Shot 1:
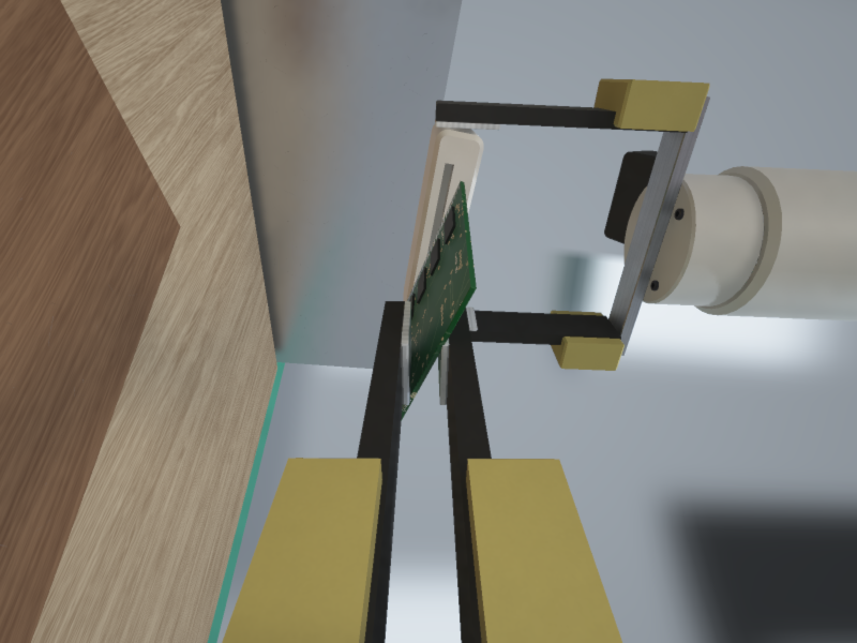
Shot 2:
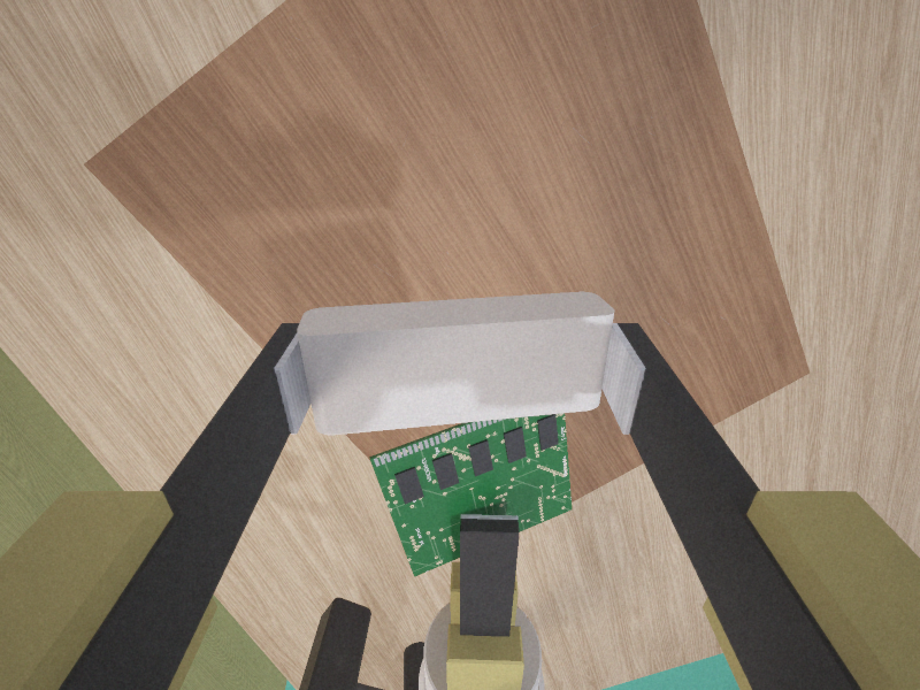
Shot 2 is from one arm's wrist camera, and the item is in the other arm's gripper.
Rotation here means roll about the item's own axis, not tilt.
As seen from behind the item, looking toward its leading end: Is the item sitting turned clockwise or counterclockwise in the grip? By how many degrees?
20° clockwise
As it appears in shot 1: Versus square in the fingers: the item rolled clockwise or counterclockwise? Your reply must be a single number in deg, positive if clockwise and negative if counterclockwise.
20
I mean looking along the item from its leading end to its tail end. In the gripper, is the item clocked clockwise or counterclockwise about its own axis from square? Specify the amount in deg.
20° counterclockwise
